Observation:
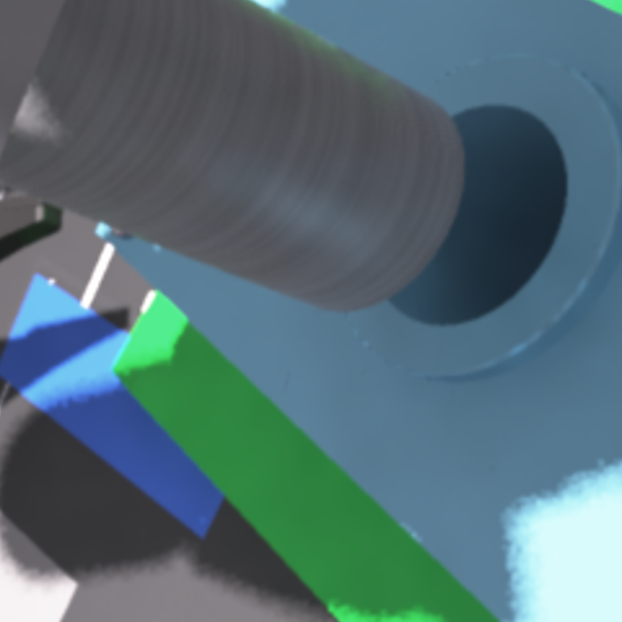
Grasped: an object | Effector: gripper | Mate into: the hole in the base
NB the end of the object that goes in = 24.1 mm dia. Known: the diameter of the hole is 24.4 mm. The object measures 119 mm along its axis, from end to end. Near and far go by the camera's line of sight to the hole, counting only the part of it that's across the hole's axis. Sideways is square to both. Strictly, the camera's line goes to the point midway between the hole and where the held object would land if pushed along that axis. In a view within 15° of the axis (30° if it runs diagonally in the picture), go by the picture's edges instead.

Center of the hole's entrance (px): (463, 215)
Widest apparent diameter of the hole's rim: 237 px
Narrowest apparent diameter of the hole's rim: 174 px
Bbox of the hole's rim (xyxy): [371, 104, 567, 324]
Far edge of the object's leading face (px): (291, 171)
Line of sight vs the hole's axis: 40°
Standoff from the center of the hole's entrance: 12.0 mm
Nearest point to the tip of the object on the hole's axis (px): (393, 186)
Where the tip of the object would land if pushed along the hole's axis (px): (433, 229)
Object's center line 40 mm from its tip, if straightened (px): (81, 87)
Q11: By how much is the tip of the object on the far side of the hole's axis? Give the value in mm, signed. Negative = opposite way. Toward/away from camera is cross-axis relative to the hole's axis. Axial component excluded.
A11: 2.9
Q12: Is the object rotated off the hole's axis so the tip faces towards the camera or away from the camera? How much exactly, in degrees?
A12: 0°
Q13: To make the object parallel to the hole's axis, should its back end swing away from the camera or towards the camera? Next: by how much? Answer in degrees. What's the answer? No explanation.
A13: 0°
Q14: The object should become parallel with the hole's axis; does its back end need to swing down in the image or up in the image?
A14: Down
